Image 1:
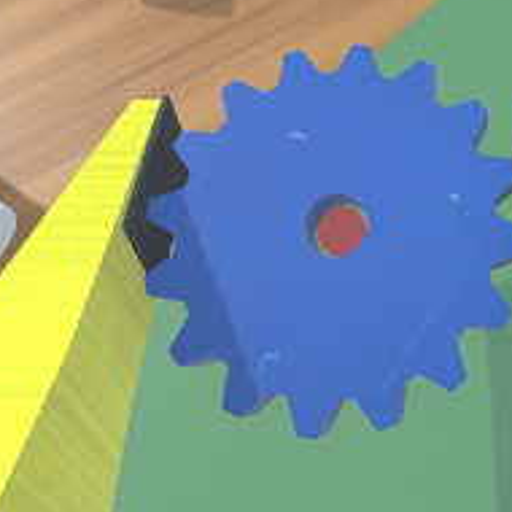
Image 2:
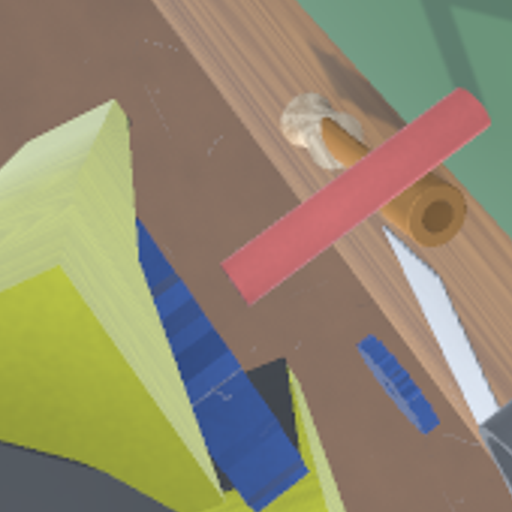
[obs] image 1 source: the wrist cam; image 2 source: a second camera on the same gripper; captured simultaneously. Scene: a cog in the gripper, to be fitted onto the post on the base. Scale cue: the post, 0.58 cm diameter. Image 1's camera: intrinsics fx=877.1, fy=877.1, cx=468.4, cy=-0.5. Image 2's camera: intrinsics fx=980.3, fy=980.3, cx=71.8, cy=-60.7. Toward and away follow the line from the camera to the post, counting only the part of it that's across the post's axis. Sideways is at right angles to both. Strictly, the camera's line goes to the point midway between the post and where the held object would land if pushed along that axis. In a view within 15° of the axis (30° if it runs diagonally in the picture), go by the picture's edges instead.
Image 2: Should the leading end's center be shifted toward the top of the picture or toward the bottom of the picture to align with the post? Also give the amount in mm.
0.3 mm down
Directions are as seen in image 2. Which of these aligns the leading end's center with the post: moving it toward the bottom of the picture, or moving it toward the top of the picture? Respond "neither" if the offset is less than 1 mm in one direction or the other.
neither
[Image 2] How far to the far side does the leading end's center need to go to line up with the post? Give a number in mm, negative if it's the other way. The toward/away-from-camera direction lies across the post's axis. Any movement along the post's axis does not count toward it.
1.7
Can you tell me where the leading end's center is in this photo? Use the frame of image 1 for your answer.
[345, 234]
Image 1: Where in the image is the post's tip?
[341, 231]
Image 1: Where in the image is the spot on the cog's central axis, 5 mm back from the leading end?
[339, 228]
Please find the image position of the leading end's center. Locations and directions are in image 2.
[196, 309]
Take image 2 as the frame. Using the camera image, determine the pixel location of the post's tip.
[234, 285]
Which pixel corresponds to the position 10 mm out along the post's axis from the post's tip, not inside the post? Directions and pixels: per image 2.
[166, 335]
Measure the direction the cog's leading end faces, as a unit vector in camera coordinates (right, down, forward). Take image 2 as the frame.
[0.82, -0.56, 0.13]
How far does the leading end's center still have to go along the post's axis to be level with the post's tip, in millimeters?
5.3 mm
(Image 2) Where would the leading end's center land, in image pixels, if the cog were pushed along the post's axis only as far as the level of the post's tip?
[233, 282]
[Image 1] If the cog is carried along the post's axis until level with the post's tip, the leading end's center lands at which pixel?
[351, 241]
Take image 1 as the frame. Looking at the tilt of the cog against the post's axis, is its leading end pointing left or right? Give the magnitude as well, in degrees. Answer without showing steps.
0°
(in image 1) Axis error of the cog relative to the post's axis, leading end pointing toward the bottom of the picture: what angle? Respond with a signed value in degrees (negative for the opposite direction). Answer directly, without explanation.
-1
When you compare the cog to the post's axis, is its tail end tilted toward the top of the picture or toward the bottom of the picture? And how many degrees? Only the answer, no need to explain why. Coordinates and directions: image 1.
1° down
